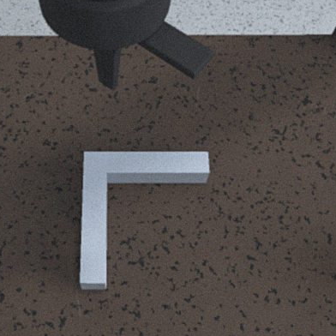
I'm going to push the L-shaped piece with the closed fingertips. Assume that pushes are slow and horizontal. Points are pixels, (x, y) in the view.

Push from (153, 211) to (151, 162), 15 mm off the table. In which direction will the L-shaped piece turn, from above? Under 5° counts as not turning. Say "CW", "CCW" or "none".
CCW
